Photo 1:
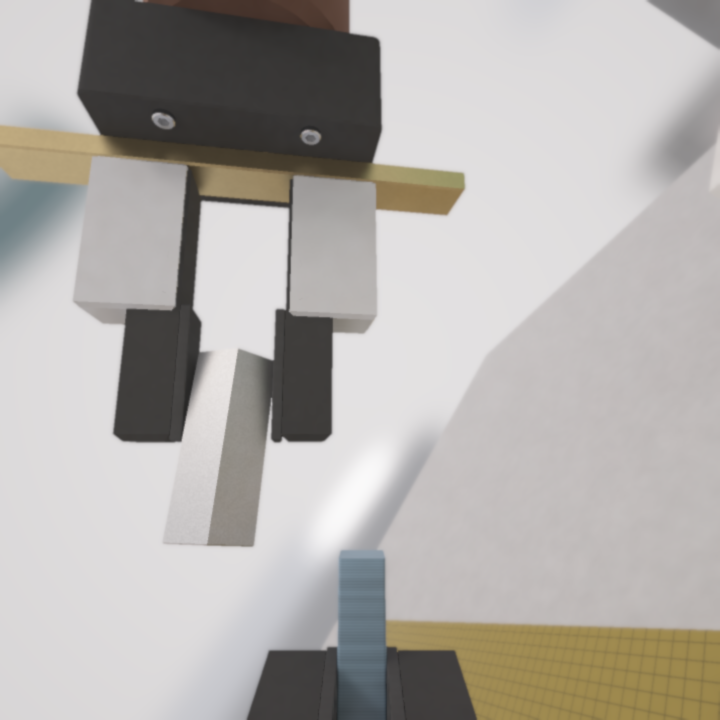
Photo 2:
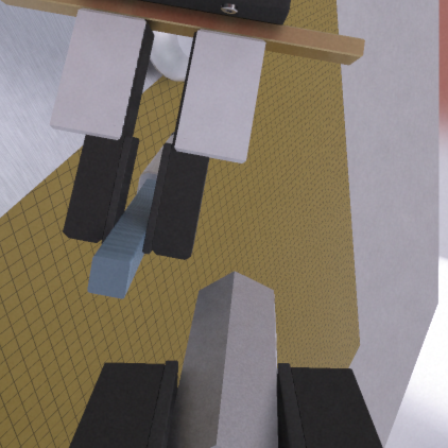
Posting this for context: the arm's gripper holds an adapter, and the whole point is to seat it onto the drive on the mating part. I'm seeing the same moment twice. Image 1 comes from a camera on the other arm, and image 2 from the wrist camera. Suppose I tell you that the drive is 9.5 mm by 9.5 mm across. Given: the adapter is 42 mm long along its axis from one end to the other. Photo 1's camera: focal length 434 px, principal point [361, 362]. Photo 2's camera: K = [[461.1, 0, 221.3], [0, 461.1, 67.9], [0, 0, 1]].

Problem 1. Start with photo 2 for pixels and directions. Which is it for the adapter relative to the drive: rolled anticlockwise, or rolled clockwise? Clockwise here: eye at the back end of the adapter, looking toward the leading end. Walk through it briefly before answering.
Across its leading end, its midline runs from [200, 308] to [275, 308]
Matched to the drive, that would run from [201, 301] to [274, 316]
So it's rolled about 14° anticlockwise
Answer: Anticlockwise
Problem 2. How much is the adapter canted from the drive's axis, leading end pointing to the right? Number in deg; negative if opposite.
1
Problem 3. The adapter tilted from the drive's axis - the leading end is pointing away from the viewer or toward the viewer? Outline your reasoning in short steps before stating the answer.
If it were straight, the adapter would be seen about 30° from end-on
It's seen about 39° from end-on
Its back end leans 39 - 30 = 9° away from the viewer, so its leading end points toward the viewer
Answer: Toward
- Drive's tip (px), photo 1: [361, 554]
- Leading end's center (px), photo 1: [210, 545]
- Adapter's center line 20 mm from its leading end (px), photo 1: [225, 452]
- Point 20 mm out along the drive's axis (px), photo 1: [361, 457]
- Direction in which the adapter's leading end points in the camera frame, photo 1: [-0.03, 0.92, -0.39]
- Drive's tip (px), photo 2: [108, 277]
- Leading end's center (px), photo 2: [237, 308]
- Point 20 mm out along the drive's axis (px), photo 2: [81, 326]
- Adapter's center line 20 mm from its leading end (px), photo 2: [231, 378]
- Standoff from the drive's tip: 1.6 mm
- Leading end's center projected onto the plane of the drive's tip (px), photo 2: [237, 305]
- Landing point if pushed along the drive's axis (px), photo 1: [210, 553]
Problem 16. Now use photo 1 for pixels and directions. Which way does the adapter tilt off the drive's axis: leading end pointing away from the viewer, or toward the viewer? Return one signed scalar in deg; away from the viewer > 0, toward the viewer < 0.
-9
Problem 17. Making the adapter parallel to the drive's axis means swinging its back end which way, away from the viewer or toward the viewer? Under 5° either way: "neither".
Toward
